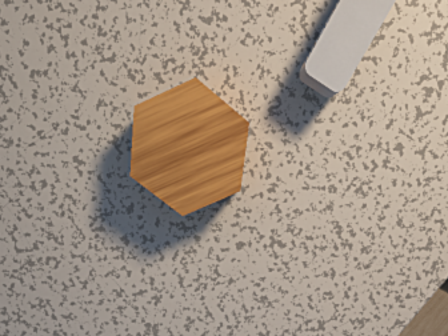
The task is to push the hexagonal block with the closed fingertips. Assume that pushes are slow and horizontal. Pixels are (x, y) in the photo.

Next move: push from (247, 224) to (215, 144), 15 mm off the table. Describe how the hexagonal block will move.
It slides, and turns counterclockwise by about 20° (seen from above).

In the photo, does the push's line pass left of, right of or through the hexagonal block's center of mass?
Right of it

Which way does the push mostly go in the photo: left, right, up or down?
up
